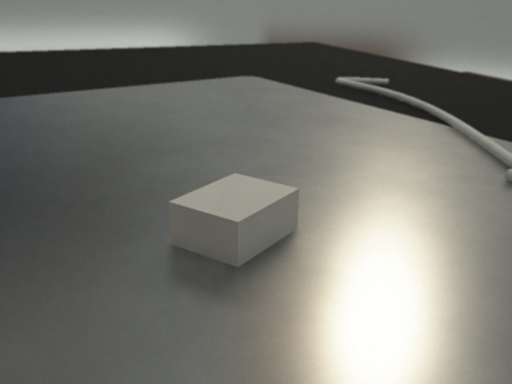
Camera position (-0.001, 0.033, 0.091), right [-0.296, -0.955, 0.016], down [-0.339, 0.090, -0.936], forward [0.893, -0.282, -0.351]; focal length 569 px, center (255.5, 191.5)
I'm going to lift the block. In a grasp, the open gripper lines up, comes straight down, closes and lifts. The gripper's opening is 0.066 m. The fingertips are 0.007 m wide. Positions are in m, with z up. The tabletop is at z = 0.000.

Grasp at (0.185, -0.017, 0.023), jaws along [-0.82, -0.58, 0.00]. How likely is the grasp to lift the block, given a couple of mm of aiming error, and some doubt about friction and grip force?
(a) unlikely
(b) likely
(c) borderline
a
